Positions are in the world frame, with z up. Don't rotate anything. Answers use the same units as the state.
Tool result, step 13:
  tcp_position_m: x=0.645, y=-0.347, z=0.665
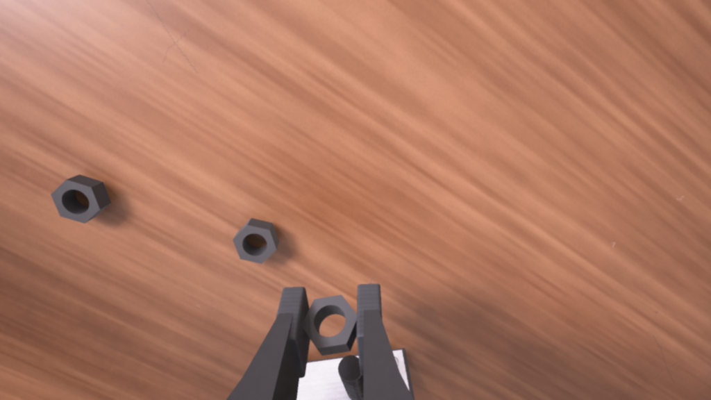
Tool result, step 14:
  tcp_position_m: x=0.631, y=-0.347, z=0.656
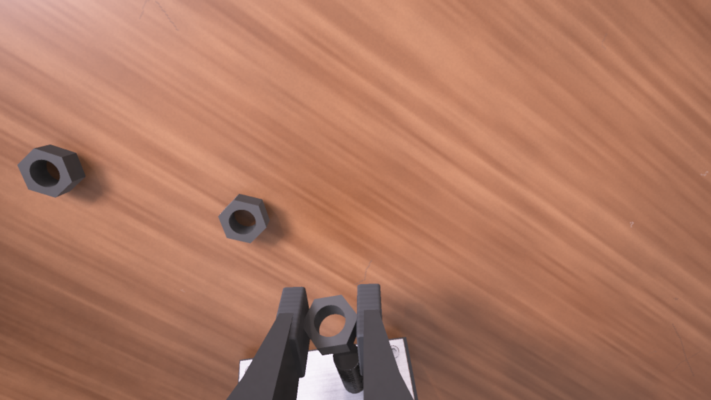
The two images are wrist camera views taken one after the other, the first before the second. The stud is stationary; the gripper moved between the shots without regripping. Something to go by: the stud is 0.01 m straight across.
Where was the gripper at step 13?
x=0.645, y=-0.347, z=0.665
